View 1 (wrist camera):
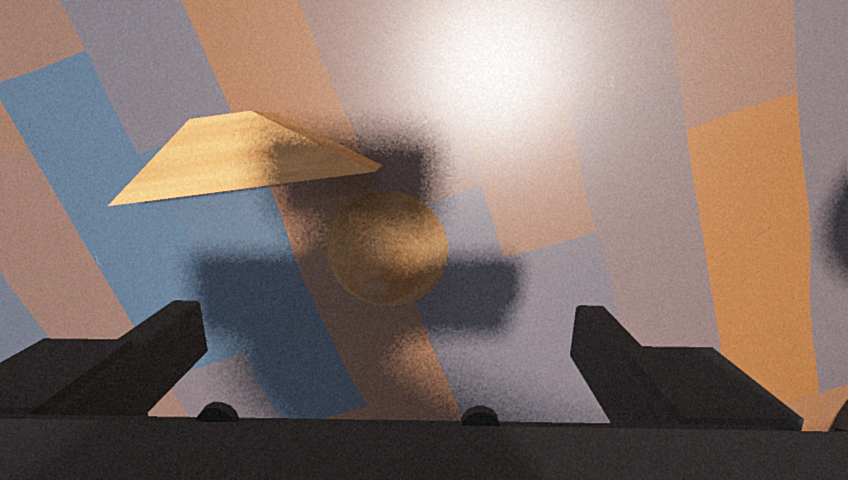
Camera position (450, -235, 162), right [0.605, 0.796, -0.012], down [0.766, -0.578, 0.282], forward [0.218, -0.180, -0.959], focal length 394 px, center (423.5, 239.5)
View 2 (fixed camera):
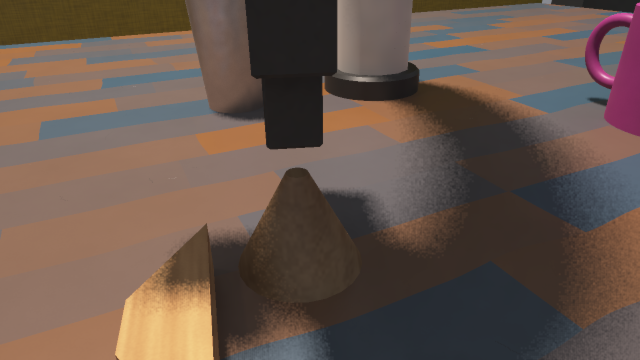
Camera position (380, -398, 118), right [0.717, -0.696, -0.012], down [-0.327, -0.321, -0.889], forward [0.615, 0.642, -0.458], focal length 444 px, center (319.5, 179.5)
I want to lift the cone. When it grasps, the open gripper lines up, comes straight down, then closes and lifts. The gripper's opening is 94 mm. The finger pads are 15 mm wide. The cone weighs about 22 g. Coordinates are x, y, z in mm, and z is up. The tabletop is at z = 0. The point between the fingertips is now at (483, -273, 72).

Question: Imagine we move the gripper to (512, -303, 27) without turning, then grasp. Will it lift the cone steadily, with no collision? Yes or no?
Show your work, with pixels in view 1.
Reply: Open fingertips: (267, 361) and (504, 364)
Their height above the table: 27 mm
Way in: clear.
Between the pads: nothing. They close 18 mm to the side of it.
Answer: No

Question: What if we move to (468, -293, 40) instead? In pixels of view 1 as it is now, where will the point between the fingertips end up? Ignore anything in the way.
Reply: (323, 281)

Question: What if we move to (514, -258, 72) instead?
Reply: (503, 380)
